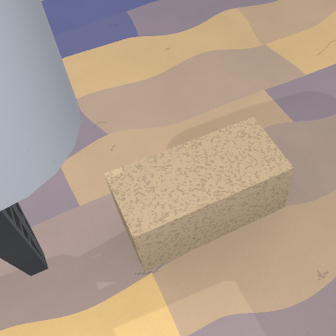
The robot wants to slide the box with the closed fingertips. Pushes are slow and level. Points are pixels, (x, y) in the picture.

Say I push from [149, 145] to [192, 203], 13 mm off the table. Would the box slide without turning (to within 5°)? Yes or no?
No
